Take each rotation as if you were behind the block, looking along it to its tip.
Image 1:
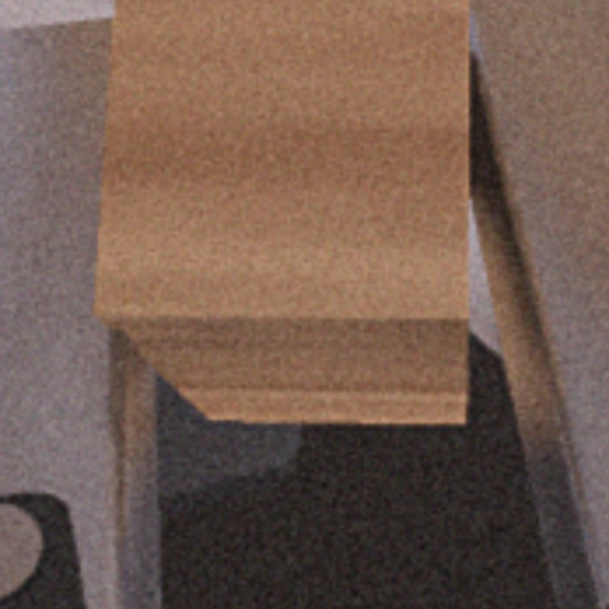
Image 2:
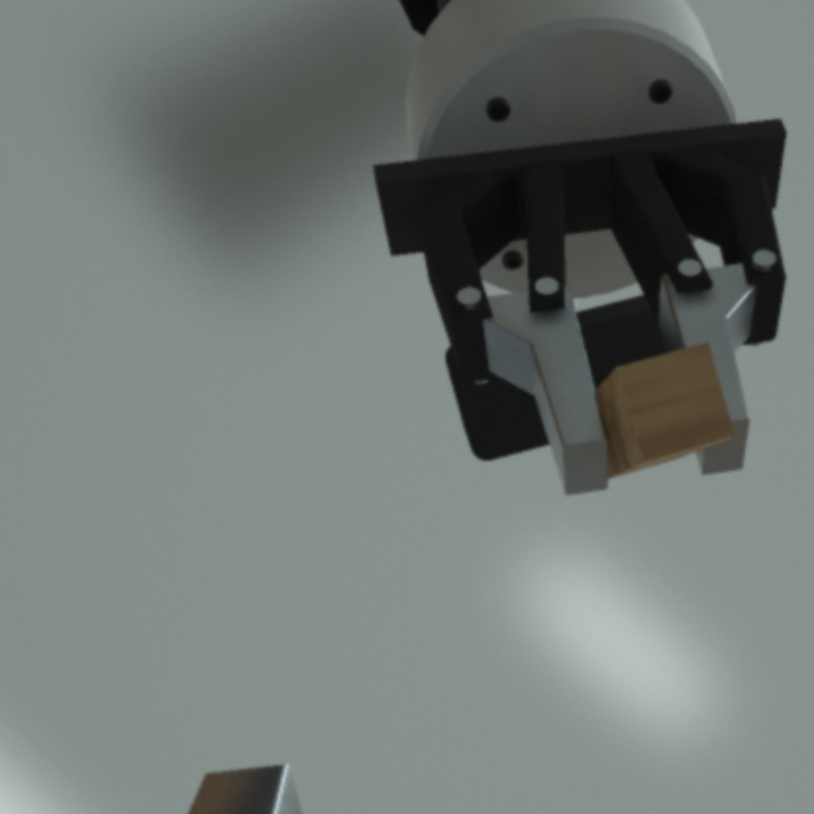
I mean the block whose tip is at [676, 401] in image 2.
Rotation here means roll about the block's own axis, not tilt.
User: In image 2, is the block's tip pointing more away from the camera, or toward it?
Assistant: toward

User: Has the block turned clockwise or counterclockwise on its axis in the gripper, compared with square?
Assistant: clockwise
